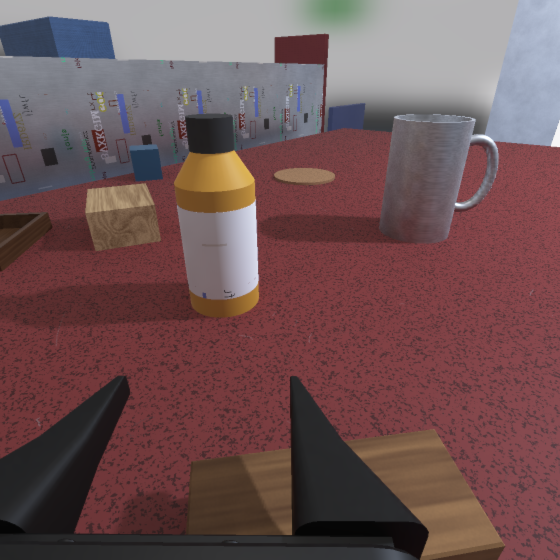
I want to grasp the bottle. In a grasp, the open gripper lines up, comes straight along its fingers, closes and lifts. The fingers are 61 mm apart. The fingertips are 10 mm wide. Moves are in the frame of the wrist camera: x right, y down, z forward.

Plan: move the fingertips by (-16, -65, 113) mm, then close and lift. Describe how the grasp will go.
It's held firmly, and lifts cleanly.
